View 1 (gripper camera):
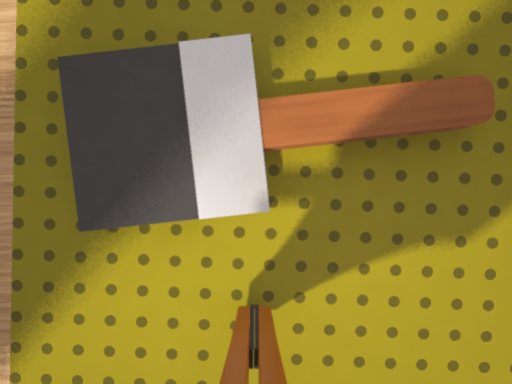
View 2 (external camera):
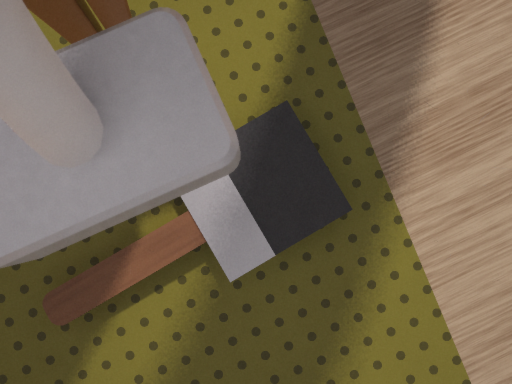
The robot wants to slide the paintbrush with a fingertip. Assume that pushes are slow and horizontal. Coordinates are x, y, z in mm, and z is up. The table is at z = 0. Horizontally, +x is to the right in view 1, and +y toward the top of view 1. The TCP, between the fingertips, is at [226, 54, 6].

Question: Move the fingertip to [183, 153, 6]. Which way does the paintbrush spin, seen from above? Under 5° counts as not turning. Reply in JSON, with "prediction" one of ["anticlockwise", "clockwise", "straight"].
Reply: {"prediction": "clockwise"}

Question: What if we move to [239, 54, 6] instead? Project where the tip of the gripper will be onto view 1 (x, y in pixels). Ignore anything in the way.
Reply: [288, 313]
